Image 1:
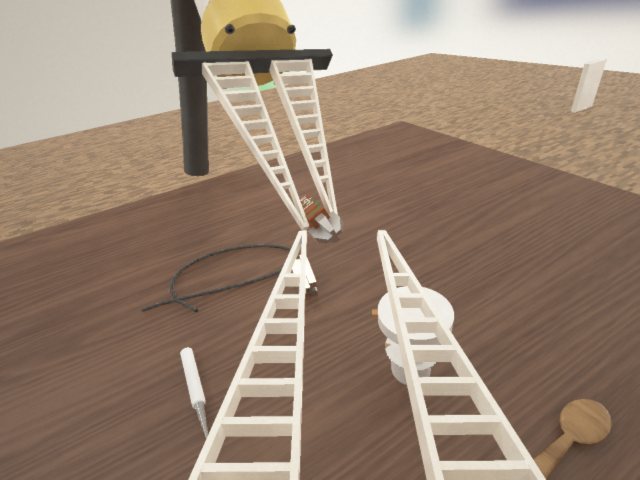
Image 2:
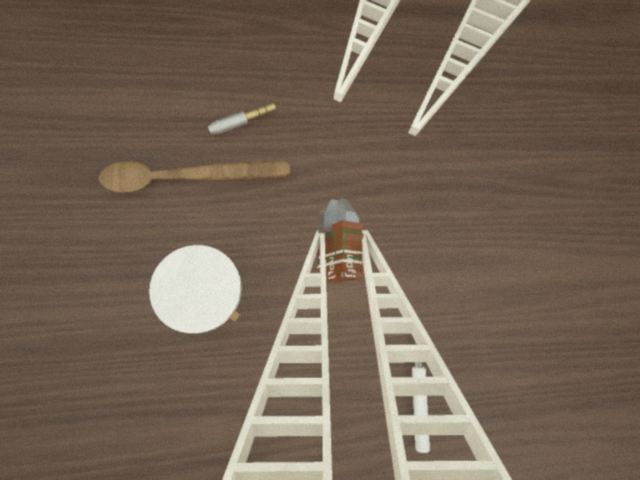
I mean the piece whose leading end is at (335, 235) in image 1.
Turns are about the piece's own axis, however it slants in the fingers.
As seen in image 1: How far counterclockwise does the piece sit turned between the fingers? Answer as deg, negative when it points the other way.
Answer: 31
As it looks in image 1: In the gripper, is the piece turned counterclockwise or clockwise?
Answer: counterclockwise
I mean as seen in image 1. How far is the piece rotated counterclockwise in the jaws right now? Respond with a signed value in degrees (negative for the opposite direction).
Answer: 31
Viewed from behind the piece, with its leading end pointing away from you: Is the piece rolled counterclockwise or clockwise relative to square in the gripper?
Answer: clockwise
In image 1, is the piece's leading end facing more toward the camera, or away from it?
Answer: toward
